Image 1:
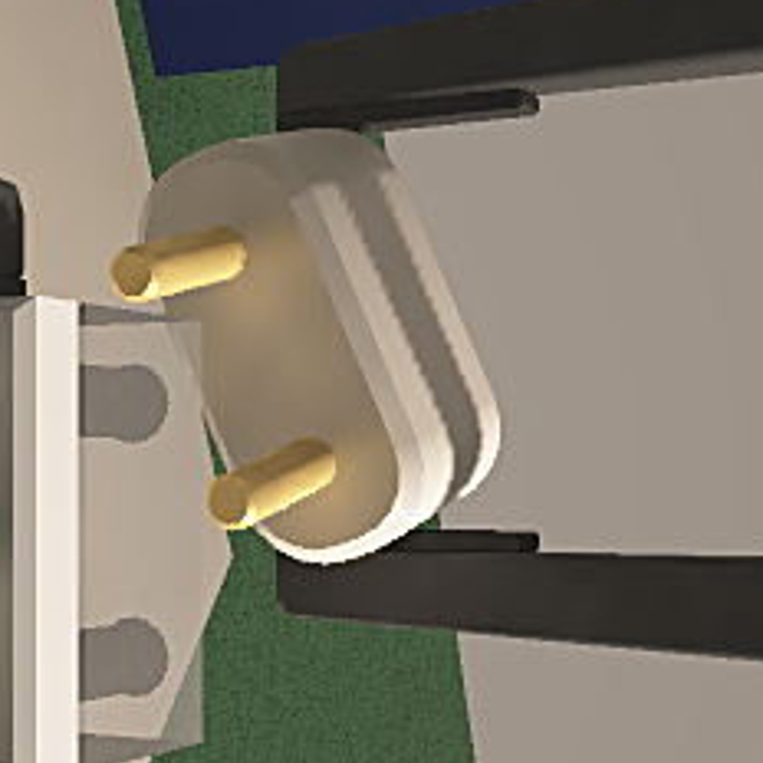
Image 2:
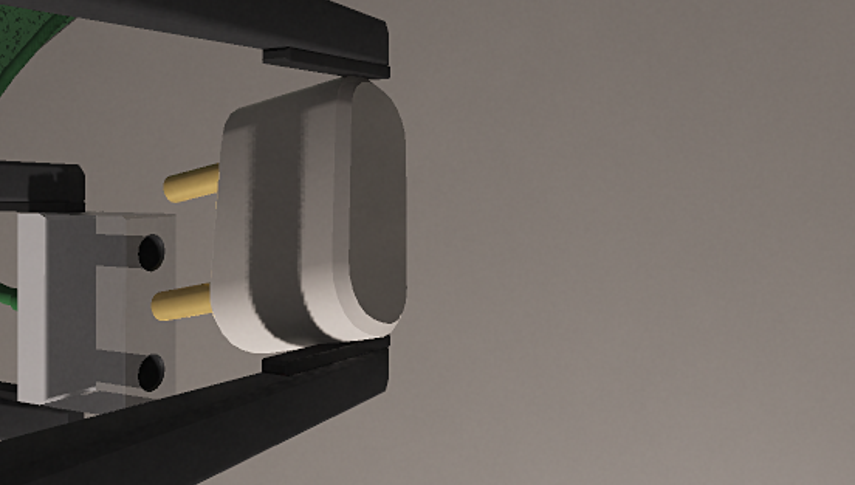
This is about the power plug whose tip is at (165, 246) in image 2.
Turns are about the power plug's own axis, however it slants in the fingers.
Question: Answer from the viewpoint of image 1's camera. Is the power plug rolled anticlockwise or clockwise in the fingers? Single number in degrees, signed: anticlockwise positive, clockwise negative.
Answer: 20

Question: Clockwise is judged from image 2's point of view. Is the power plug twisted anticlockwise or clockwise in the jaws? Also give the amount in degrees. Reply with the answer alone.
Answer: 20° clockwise

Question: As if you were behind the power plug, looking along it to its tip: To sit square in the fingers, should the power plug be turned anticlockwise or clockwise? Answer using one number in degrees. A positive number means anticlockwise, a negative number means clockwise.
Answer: 20

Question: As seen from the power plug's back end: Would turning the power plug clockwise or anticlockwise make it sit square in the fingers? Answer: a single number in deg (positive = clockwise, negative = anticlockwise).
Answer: -20
